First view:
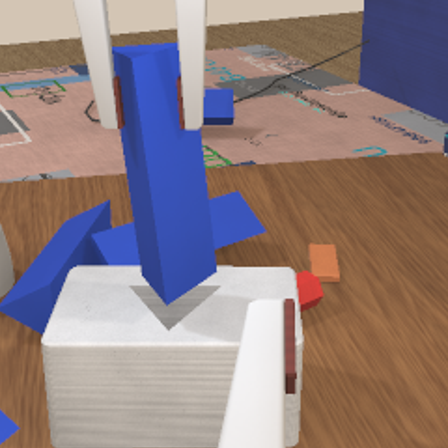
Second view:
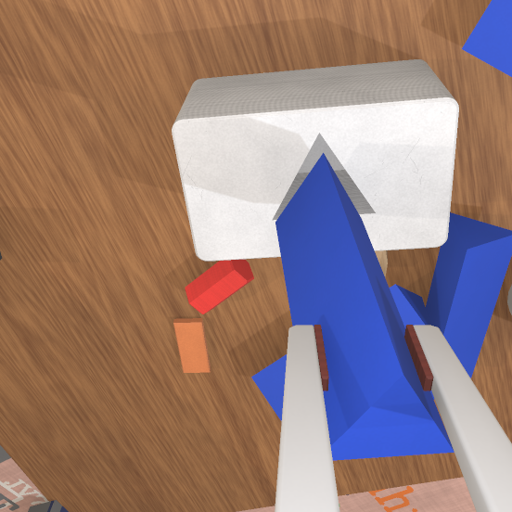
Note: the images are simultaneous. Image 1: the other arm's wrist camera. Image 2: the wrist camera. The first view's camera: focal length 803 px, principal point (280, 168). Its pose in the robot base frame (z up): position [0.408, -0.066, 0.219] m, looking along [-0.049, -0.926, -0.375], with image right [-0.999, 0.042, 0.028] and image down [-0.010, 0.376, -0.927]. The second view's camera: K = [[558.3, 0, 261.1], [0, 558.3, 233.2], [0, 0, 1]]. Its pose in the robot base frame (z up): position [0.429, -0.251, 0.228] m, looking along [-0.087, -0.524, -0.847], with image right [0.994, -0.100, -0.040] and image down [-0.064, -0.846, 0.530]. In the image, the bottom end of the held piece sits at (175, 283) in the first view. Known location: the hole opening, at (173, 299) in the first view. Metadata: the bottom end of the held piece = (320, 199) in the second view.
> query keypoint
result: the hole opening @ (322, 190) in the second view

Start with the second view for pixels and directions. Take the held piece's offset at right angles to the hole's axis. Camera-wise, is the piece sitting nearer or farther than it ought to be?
nearer

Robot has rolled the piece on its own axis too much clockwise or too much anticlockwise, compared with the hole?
clockwise

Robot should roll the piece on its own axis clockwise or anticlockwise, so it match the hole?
anticlockwise

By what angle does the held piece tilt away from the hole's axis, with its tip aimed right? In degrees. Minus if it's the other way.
-6

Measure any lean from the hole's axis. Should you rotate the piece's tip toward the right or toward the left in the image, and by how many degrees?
Toward the right, 6°

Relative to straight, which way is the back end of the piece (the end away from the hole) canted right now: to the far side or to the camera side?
Far side

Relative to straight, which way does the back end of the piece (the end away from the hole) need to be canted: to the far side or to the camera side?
Camera side
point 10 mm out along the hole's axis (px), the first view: (172, 278)
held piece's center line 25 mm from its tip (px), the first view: (167, 225)
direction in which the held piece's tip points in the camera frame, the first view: [0.08, 0.94, 0.32]
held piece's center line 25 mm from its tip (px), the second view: (332, 240)
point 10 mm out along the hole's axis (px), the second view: (323, 203)
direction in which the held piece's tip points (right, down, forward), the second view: [-0.07, -0.57, 0.82]
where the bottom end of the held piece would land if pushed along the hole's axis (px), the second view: (319, 188)
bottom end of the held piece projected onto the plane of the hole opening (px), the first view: (175, 300)
